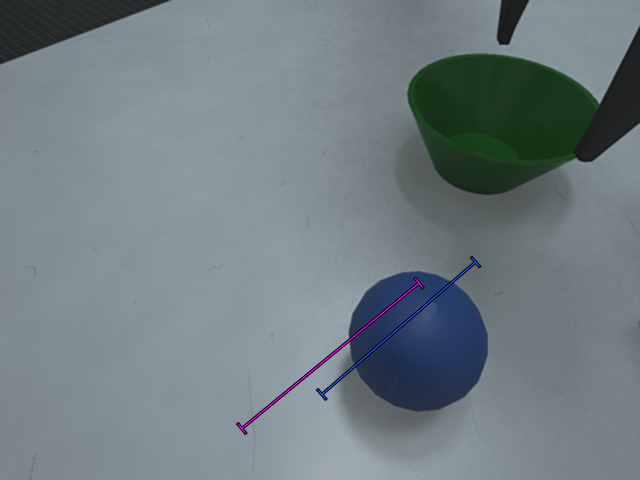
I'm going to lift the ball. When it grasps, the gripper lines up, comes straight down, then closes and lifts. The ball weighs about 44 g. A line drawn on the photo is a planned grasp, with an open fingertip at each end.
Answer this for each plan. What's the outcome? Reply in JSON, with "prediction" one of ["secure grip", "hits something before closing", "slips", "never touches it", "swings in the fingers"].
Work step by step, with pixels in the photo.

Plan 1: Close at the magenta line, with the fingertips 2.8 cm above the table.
Open fingertips: [241, 428] and [418, 283]
Way in: a finger hits the ball at [428, 275].
Answer: {"prediction": "hits something before closing"}
